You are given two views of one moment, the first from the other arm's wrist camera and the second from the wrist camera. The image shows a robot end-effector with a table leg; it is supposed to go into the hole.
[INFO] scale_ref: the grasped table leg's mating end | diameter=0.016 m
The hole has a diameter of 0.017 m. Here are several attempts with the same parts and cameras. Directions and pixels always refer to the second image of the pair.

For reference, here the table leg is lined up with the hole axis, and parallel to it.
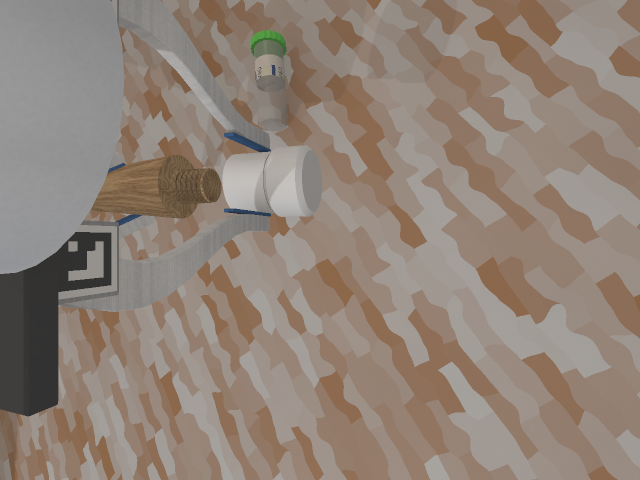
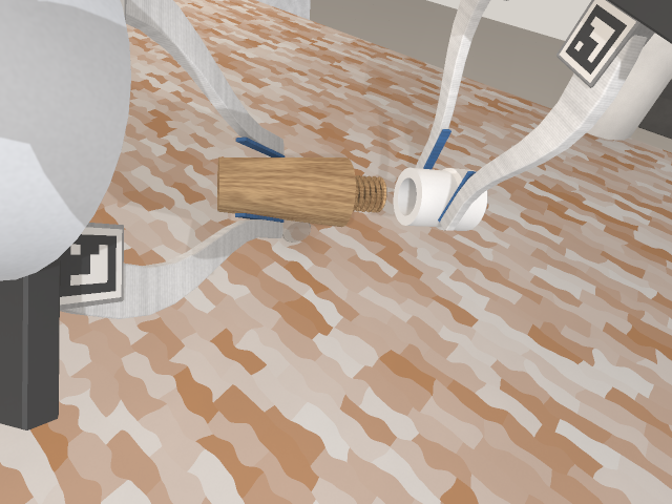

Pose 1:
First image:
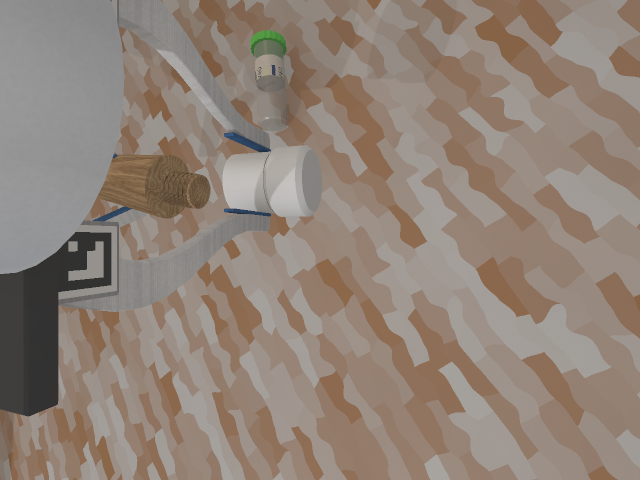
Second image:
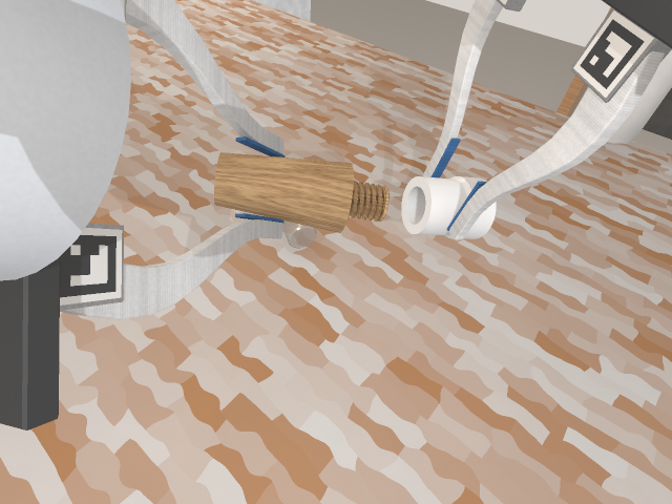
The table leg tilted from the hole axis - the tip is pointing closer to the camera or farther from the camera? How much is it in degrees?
8.3° closer
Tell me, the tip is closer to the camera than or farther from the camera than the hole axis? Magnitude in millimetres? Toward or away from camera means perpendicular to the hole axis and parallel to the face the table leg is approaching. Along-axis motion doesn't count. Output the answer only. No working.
4.2 mm closer
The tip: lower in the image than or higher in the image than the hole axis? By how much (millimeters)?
0.2 mm lower
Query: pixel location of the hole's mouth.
[415, 205]

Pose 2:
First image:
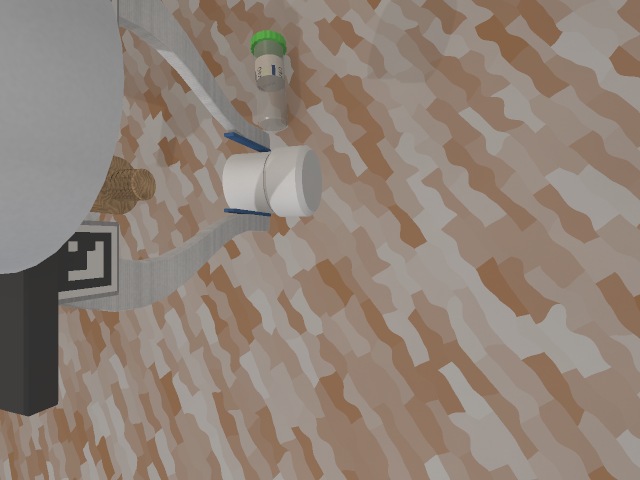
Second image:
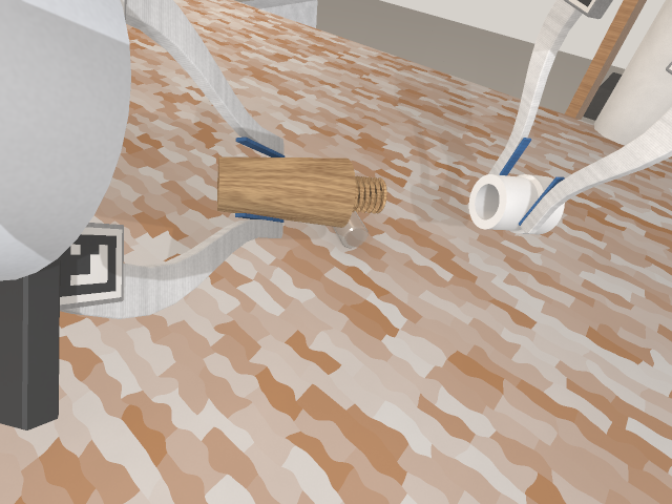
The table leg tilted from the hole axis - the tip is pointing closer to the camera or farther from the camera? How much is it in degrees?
0.3° closer
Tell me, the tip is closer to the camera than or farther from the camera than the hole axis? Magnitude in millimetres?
3.8 mm farther
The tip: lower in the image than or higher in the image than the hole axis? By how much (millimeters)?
0.6 mm lower
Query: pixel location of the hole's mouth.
[486, 202]

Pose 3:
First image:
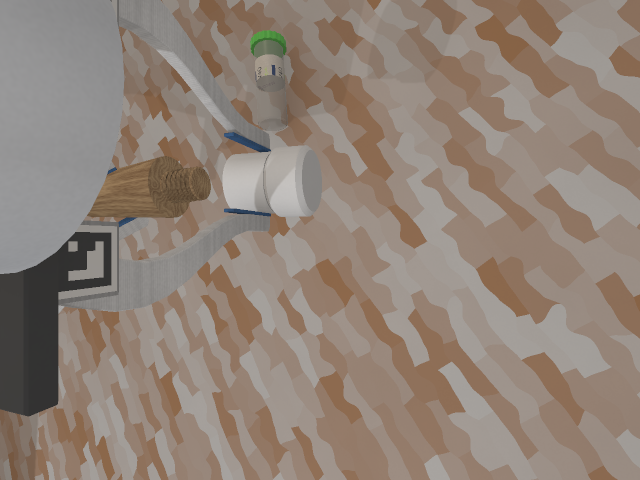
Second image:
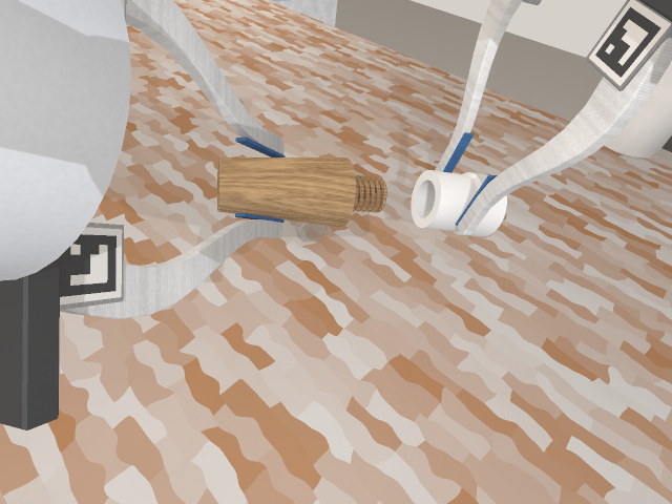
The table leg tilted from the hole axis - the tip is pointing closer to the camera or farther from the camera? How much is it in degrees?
2.4° farther
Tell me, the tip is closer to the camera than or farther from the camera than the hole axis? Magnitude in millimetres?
2.7 mm farther
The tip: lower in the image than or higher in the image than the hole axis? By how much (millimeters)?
0.6 mm lower
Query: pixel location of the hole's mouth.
[424, 199]
